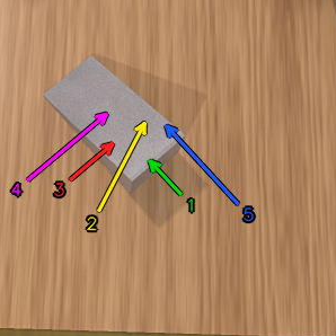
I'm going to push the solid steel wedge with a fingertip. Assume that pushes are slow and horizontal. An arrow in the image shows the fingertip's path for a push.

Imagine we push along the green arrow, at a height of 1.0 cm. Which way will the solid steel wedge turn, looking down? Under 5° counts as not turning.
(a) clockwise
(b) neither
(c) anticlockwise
b
